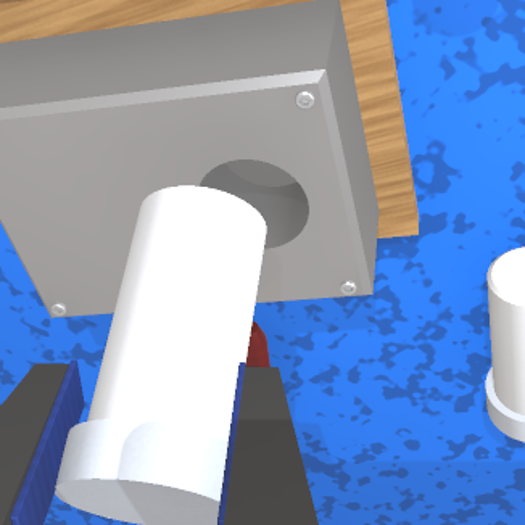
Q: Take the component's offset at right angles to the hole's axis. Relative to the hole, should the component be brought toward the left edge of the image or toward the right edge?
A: It should be brought toward the right edge.

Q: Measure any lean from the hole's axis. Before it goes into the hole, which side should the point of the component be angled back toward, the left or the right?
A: It should be angled back toward the right.

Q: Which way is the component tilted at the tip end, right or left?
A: Left

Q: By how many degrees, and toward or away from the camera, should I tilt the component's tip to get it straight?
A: 18 degrees, away from the camera.

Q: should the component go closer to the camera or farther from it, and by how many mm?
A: farther from the camera, 13.7 mm

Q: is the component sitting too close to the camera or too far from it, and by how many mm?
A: too close to the camera, 13.7 mm
